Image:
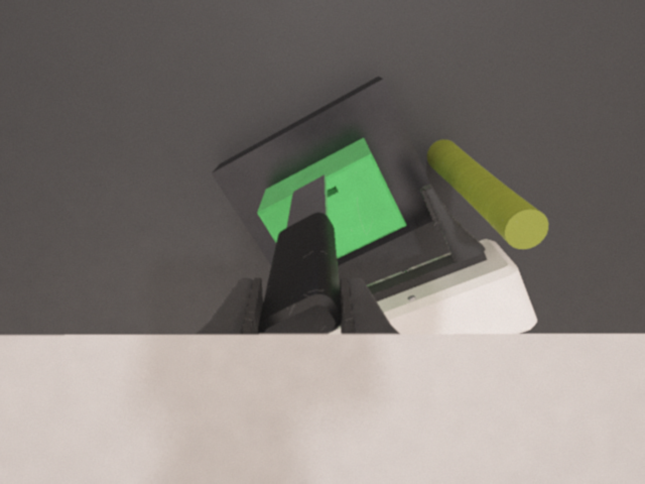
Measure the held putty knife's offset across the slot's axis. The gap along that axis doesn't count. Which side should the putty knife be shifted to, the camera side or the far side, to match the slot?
The far side, 11 mm.

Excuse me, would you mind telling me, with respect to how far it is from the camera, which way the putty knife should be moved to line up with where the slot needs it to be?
Farther from the camera

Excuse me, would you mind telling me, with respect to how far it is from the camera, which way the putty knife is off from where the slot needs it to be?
Too near the camera

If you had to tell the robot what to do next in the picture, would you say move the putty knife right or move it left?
I'd say move it right.

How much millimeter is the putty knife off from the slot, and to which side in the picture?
6 mm to the left

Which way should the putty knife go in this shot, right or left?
It should go right.

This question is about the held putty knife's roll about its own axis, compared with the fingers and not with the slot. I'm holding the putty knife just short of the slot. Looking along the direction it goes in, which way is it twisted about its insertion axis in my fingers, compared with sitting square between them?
Counterclockwise

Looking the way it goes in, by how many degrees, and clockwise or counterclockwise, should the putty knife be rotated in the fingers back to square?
It should be rotated 30° clockwise back to square.

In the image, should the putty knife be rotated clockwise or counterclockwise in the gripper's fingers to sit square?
clockwise
